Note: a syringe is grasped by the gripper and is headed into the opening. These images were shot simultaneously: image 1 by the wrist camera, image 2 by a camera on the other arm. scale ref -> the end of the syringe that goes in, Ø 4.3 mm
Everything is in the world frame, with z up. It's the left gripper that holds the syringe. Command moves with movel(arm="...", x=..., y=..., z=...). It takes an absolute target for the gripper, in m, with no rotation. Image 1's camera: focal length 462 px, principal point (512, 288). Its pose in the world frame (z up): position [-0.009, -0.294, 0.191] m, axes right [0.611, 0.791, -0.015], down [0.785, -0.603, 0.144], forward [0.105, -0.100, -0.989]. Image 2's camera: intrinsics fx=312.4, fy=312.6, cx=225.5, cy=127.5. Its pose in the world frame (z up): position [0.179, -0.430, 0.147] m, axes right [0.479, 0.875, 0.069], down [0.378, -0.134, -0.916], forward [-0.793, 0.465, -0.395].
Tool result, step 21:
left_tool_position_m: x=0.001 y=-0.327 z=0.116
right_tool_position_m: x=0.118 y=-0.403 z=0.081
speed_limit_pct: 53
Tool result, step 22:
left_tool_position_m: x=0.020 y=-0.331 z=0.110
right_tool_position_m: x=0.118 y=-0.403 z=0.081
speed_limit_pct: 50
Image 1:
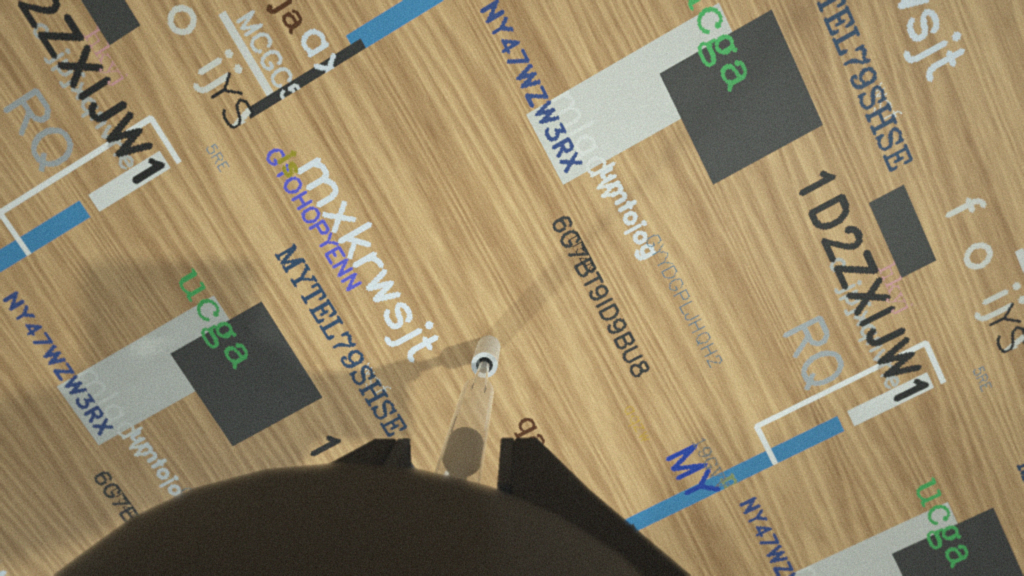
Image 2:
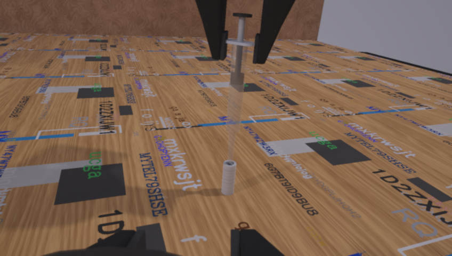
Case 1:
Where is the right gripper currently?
x=0.118 y=-0.403 z=0.081
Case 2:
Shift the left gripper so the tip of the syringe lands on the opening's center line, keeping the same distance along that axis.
movel(arm="left", x=0.020, y=-0.331, z=0.110)
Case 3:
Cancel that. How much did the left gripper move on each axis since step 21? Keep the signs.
x=0.019 y=-0.004 z=-0.006
